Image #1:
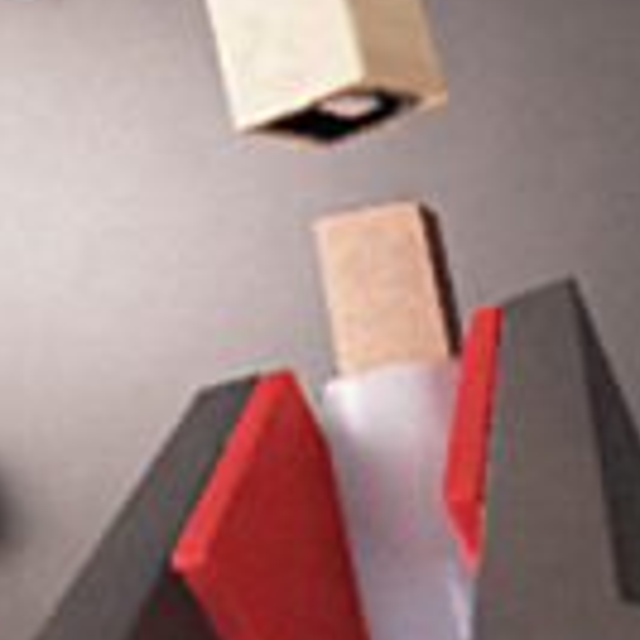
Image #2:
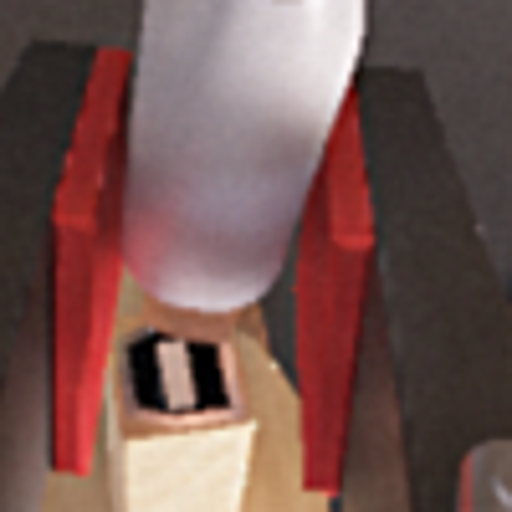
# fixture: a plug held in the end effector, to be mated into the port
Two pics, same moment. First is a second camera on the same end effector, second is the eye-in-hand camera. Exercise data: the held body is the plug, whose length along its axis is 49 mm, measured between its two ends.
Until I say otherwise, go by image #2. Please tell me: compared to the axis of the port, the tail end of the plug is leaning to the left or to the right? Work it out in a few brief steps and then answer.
Tip at x=187, y=296
30 mm back along its center line: x=229, y=114
If it were straight, that would be at x=202, y=86
The difference has a component of 28.2 px to the right
At about 15.22 px/mm, that's 28.2 / 15.22 = 1.9 mm
Its tail end leans asin(1.9 / 30) = 4° that way, so its tip points to the left
=> Right

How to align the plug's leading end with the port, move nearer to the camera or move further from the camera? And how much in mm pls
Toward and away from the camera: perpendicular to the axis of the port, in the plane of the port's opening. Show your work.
Image #2: tip at x=187, y=296, port at x=176, y=370
Image #1: tip at x=379, y=216, port at x=345, y=115
Let g be the gap along the axis, d the offset away from image #2's camera, and s the offset to the right in image #2
s ≈ 0.5 mm
In image #2 it looks 6.3 mm out along the axis: 0.42 g + 0.91 d = 6.3
In image #1 it looks 7.9 mm out along the axis: 0.96 g + 0.27 d + 0.08 s = 7.9
Solving: g = 7.2 mm, d = 3.6 mm
=> Nearer, 3.6 mm

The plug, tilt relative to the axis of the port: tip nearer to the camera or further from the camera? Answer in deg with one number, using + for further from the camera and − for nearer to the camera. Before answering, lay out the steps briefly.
If it were straight, the plug would be seen about 28° from end-on
It's seen about 24° from end-on
Its tail end leans 28 - 24 = 4° nearer to the camera, so its tip points further from the camera
=> +4

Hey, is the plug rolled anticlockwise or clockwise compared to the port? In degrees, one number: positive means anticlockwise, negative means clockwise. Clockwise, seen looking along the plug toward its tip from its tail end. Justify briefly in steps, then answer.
Across its tip, its midline runs from x=144, y=291 to x=231, y=301
Matched to the port, that would run from x=144, y=301 to x=230, y=292
So it's rolled about 13° clockwise
=> -13
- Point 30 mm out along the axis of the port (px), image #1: x=462, y=521
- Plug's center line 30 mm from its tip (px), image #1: x=464, y=621
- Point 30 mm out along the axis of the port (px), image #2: x=187, y=189
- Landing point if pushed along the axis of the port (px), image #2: x=185, y=333
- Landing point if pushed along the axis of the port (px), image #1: x=355, y=127

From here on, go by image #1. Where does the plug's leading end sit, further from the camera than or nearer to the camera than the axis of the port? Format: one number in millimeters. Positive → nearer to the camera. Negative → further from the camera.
-3.7
